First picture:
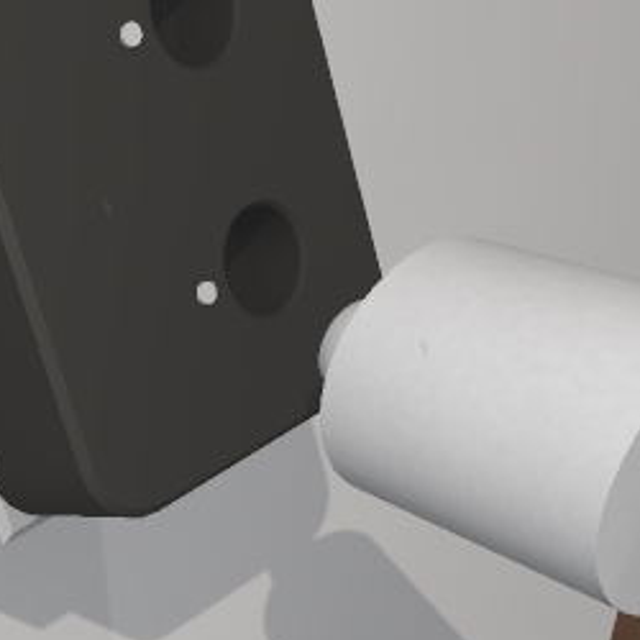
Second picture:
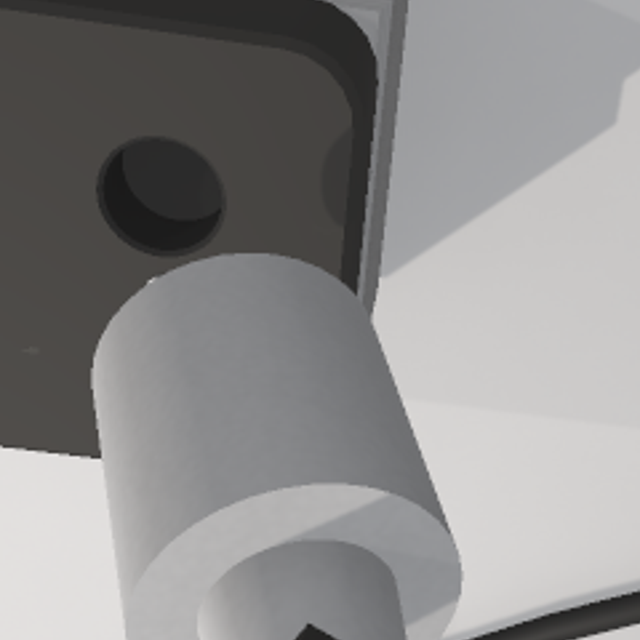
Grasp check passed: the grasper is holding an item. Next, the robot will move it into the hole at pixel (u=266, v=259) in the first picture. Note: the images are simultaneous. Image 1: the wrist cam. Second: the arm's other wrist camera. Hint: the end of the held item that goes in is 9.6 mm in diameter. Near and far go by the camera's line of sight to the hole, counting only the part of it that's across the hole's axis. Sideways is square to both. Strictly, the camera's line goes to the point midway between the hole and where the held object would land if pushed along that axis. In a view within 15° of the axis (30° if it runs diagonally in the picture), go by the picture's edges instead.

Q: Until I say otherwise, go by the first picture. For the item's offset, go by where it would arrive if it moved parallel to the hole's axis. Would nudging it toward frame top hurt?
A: No
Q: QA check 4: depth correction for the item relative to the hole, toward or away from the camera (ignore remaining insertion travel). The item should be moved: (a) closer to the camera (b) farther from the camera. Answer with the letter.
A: b
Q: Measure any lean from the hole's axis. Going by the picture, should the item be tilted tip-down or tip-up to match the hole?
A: tip-down
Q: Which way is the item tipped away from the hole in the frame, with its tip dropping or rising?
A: rising
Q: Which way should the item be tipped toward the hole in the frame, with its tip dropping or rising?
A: dropping
